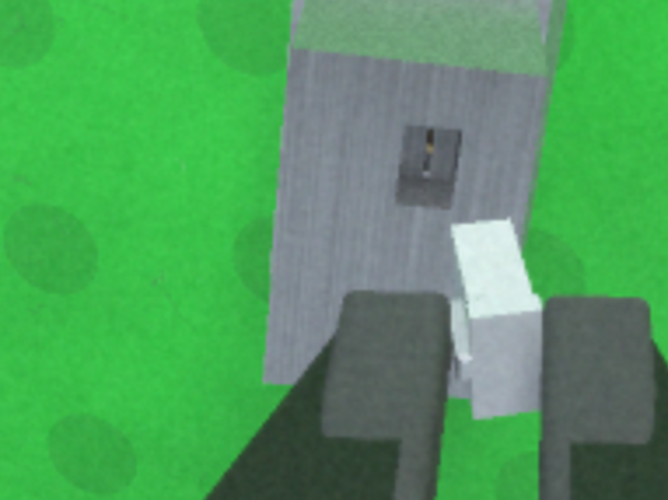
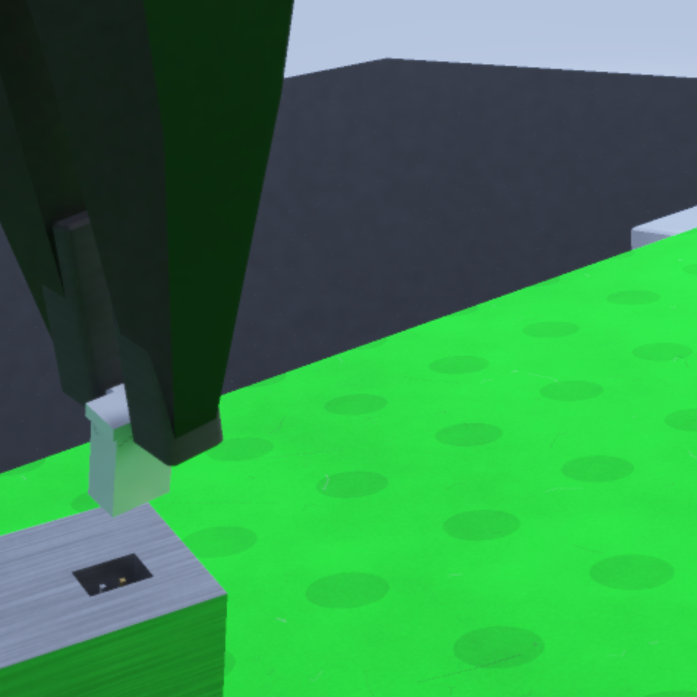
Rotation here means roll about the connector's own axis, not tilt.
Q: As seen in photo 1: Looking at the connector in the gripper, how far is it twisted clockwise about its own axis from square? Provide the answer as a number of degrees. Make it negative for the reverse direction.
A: -1.9
